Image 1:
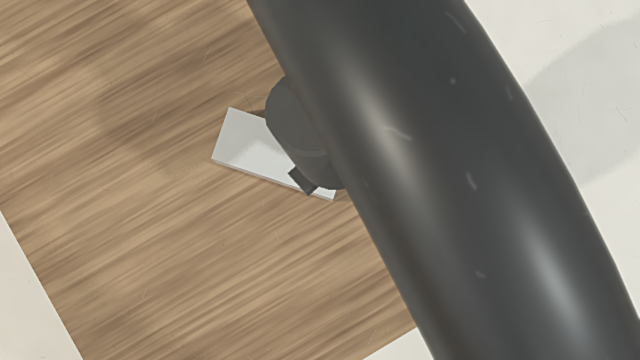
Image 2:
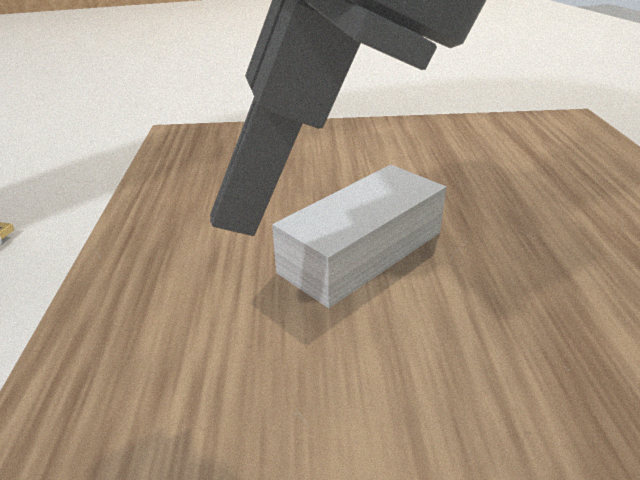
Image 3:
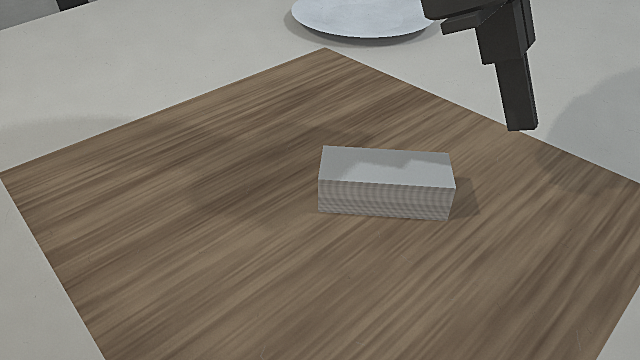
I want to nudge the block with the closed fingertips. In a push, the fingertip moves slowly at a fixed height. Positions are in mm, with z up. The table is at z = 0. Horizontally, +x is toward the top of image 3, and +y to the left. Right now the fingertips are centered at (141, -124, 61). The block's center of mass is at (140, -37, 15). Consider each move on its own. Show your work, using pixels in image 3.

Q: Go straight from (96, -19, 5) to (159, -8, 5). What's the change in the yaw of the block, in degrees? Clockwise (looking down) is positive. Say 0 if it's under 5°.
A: Center of mass: (383, 182)
Path: (361, 238) to (341, 175)
Looking along the push, its line passes 26 mm left of the center of mass.
Pushing on the left turns it clockwise.
Answer: 45

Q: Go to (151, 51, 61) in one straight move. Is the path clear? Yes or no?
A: Path of the gripper's tip: (523, 128) to (255, 119)
Height above the table: 61 mm to 61 mm
Nothing is in the way.
Answer: Yes

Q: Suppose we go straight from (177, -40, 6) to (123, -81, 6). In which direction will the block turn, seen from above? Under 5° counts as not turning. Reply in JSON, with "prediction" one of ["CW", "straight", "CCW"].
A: Center of mass: (383, 182)
Path: (380, 160) to (447, 207)
Looking along the push, its line passes 24 mm left of the center of mass.
Pushing on the left turns it clockwise.
Answer: {"prediction": "CW"}

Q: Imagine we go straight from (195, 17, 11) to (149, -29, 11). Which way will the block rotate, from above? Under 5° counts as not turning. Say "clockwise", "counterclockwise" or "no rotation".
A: Center of mass: (383, 182)
Path: (309, 142) to (369, 178)
The line of the push goes through the center of mass.
The fingertip meets that side 50° from head-on, so it slides along it, and the force ends up right of the center of mass.
That turns it counterclockwise.
Answer: counterclockwise

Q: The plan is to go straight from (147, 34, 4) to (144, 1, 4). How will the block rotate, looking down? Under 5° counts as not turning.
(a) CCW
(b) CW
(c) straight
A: Center of mass: (383, 182)
Path: (285, 186) to (329, 189)
The line of the push goes through the center of mass.
That leaves almost no lever to turn it.
Answer: c

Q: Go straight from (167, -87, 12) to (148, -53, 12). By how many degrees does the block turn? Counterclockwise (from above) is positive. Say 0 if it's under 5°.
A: Center of mass: (383, 182)
Path: (444, 161) to (402, 177)
The line of the push goes through the center of mass.
The fingertip meets that side 56° from head-on, so it slides along it, and the force ends up left of the center of mass.
That turns it clockwise.
Answer: -18

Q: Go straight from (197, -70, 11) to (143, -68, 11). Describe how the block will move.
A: Center of mass: (383, 182)
Path: (414, 140) to (424, 183)
Looking along the push, its line passes 30 mm left of the center of mass.
Pushing on the left turns it clockwise.
Answer: It slides, and turns clockwise by about 20° (seen from above).

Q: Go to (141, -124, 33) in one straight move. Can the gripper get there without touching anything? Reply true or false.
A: Path of the gripper's tip: (523, 128) to (510, 161)
Height above the table: 61 mm to 33 mm
Nothing is in the way.
Answer: true
